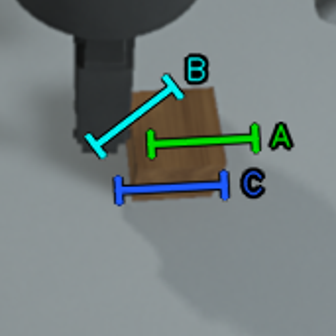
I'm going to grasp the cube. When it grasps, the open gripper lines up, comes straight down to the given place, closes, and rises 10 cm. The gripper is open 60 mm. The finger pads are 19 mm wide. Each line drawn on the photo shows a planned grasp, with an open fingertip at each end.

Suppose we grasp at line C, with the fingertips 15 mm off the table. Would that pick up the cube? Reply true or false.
true
